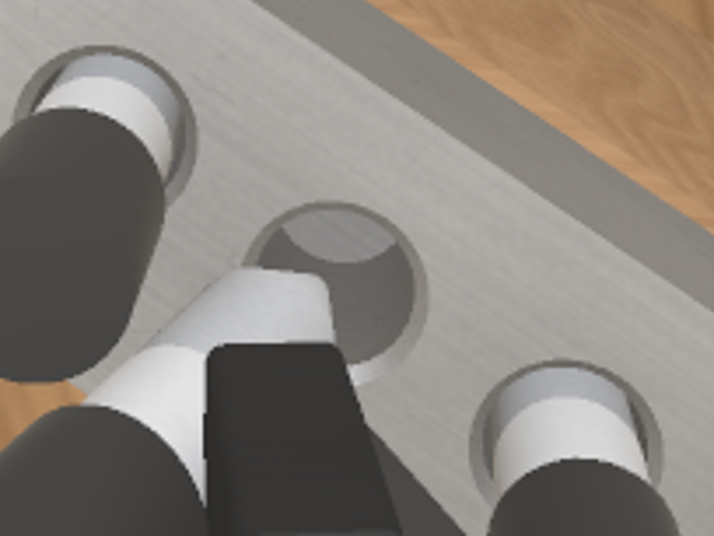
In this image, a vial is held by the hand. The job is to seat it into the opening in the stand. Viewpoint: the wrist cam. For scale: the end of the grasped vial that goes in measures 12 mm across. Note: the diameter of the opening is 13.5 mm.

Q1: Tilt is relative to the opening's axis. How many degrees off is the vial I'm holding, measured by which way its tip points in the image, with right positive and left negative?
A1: 17°
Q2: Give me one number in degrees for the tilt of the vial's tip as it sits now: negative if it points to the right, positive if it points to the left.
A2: -17°
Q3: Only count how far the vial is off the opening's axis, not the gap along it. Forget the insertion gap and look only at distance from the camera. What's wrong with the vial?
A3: Too close to the camera.
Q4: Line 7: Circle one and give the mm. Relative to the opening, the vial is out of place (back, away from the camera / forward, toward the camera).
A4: Forward, toward the camera, 0.7 mm
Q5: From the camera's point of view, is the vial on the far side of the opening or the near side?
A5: The near side
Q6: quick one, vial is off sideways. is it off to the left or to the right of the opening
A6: to the left
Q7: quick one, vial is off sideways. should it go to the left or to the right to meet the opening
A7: to the right
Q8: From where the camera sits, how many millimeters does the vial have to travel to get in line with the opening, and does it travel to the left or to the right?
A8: 1.8 mm, to the right
